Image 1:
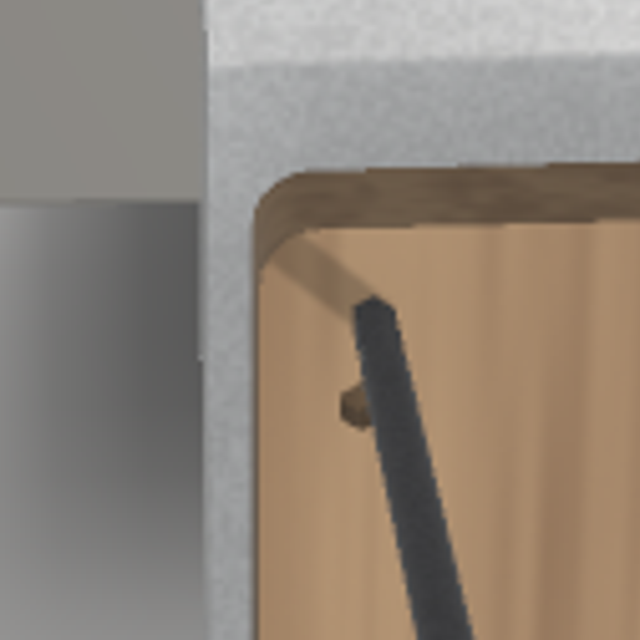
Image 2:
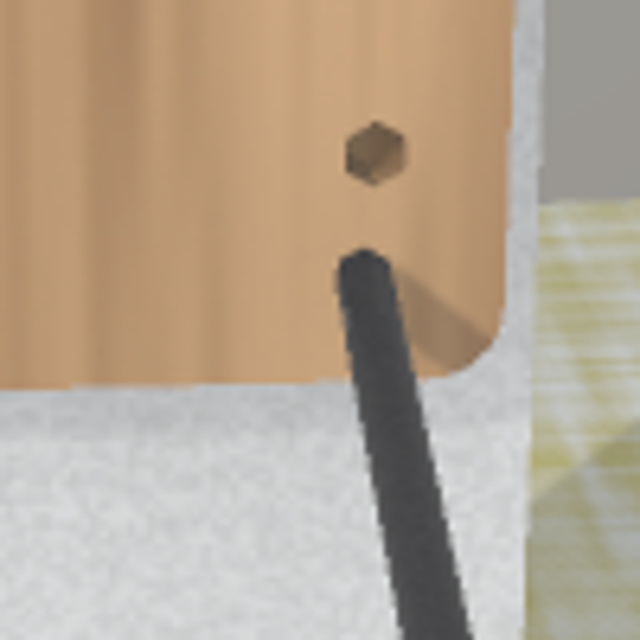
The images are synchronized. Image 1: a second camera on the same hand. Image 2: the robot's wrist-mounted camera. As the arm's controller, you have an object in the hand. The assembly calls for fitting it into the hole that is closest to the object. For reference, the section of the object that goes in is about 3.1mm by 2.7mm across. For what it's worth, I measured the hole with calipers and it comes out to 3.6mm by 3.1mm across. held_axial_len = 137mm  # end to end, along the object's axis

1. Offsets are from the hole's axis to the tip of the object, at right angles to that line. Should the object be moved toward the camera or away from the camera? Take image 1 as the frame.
away from the camera
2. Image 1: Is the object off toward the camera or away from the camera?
toward the camera
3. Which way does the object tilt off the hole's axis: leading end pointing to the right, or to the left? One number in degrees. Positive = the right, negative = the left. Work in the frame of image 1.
0
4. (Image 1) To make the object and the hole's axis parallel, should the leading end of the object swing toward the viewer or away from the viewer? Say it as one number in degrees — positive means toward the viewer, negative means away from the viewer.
0
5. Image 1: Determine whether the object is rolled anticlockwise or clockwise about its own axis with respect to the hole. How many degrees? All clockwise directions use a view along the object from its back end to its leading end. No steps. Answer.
Clockwise, 3°
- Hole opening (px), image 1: [363, 406]
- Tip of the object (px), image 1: [373, 316]
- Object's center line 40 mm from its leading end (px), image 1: [428, 563]
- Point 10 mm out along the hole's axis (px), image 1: [373, 463]
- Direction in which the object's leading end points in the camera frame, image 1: [0.02, -0.46, 0.89]
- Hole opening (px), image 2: [375, 154]
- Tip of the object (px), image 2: [362, 273]
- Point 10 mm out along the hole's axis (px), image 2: [391, 219]
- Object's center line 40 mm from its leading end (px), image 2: [424, 576]
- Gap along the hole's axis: 0.2 mm
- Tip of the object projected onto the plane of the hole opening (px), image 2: [362, 272]
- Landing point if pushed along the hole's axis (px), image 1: [372, 315]
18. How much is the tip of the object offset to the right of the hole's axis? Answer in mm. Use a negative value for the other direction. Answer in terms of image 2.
-2.1
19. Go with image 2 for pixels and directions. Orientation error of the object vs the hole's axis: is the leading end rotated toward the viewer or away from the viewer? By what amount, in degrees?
0°
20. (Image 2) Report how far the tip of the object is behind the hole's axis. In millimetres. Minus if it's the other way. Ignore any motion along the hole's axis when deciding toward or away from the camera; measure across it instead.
6.1
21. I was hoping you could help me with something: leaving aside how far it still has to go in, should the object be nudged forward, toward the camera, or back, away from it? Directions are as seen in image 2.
forward
